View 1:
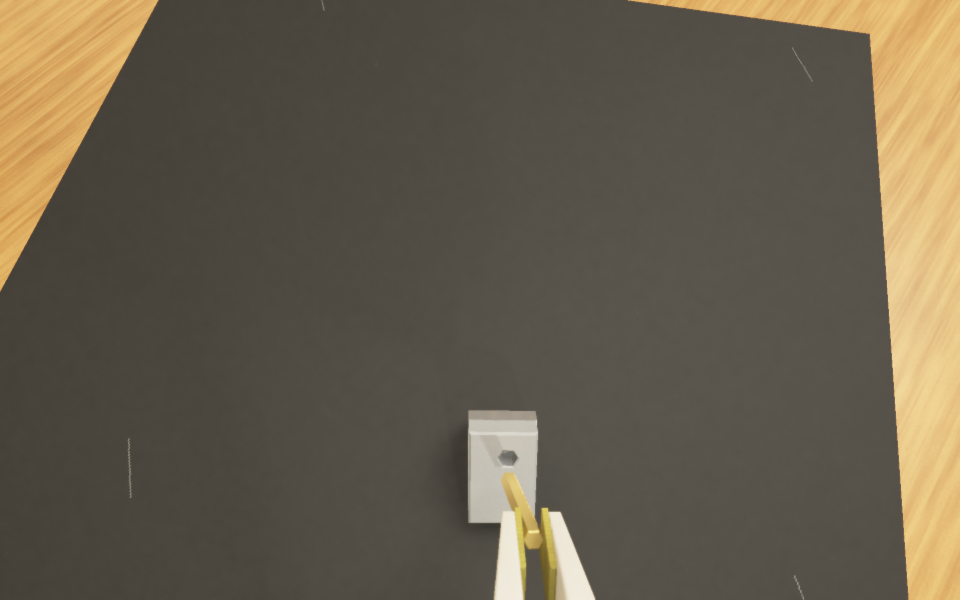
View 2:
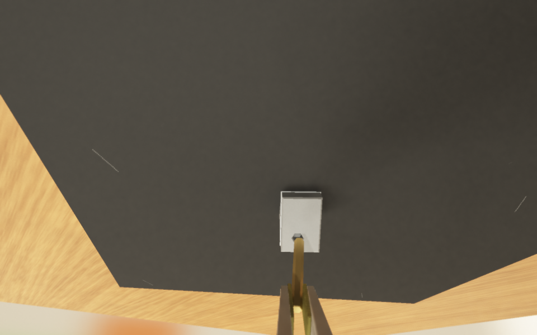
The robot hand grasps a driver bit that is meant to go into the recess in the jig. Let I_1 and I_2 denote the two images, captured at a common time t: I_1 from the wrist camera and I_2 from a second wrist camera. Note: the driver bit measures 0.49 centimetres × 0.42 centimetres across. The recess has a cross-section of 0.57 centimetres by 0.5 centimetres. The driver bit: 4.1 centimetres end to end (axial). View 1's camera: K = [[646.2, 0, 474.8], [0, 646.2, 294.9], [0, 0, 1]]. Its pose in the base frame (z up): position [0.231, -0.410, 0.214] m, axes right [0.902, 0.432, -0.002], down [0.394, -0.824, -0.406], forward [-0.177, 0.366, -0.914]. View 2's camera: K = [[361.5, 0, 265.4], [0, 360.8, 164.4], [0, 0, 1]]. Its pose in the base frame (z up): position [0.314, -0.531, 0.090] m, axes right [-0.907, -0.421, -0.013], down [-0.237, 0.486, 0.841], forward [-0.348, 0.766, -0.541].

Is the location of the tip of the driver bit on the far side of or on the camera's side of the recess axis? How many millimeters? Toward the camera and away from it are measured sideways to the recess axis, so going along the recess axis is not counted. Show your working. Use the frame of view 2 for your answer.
View 2: tip at [299, 240], recess at [297, 238]
View 1: tip at [508, 479], recess at [508, 459]
Let g be the gap along the axis, d the offset away from view 2's camera, and s the offset to the right in view 2
s ≈ 0.5 mm
In view 2 it looks 1.3 mm out along the axis: 0.48 g + 0.88 d = 1.3
In view 1 it looks 5.6 mm out along the axis: 0.51 g - 0.85 d + 0.07 s = 5.6
Solving: g = 7.0 mm, d = -2.3 mm
=> 2.3 mm to the camera's side

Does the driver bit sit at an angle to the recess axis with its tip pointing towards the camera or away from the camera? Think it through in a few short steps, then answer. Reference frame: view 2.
Tip at [299, 240]
30 mm back along its center line: [297, 288]
If it were straight, that would be at [304, 275]
The difference has a component of 13.2 px away from the camera
At about 2.05 px/mm, that's 13.2 / 2.05 = 6.4 mm
Its tail end leans asin(6.4 / 30) = 12° that way, so its tip points towards the camera
=> Towards

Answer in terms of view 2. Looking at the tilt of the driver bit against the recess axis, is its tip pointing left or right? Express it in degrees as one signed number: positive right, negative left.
8

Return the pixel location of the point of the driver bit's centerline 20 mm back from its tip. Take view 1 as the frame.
[519, 505]

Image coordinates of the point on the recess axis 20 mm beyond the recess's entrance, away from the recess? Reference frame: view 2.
[301, 258]

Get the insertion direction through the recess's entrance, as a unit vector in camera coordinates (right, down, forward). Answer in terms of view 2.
[0.01, -0.29, 0.96]

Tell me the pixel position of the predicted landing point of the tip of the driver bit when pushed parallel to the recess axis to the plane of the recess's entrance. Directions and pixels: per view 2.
[298, 234]

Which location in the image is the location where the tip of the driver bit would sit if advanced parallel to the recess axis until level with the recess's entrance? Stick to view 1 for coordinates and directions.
[507, 466]

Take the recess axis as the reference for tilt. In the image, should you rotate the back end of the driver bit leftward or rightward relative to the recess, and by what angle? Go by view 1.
Leftward, 7°

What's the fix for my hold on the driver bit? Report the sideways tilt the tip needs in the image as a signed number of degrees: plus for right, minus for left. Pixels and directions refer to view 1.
7°
